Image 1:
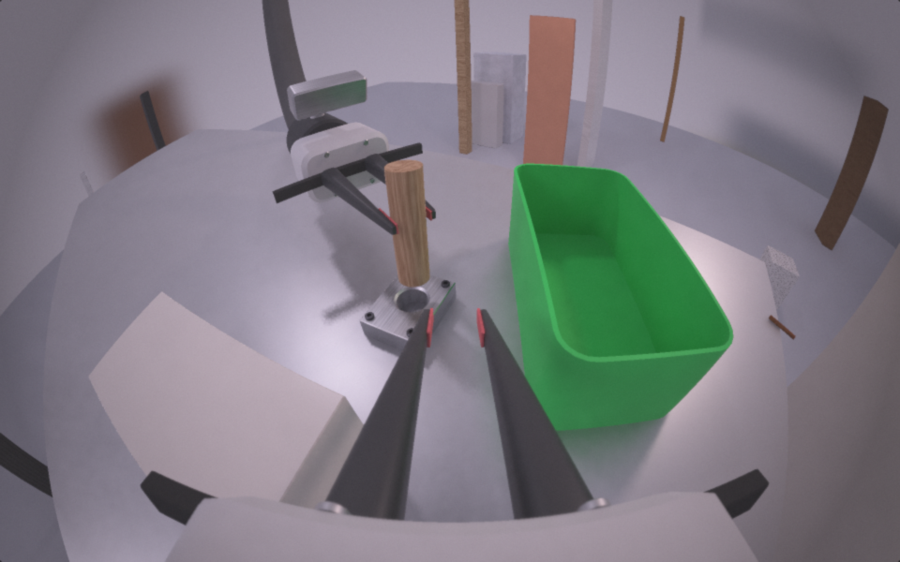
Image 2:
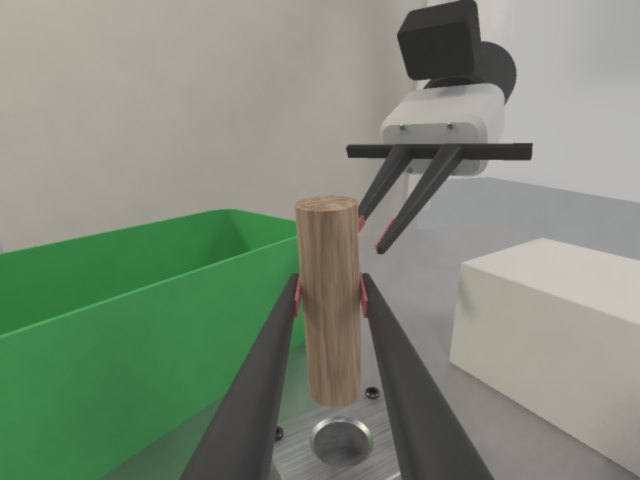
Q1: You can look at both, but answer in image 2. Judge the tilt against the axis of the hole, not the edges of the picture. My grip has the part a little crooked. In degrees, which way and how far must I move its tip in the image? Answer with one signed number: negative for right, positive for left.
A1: 3.0°
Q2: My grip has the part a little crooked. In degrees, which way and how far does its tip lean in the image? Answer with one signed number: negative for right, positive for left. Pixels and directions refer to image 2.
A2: -3.0°
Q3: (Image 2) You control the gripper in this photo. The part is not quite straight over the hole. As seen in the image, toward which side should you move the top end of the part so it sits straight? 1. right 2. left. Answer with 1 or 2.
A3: 1
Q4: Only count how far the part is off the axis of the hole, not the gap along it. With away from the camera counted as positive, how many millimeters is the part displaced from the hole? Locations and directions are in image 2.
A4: 4 mm
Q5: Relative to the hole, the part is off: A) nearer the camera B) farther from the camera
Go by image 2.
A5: B
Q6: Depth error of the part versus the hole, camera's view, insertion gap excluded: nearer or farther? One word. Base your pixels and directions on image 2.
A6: farther
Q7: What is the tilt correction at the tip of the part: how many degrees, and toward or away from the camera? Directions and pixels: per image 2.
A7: 2.7° toward the camera
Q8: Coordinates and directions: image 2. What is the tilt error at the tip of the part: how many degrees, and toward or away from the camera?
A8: 2.7° away from the camera
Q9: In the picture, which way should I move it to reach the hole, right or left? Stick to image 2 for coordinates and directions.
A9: right
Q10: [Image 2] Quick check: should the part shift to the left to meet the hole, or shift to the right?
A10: It should shift to the right.
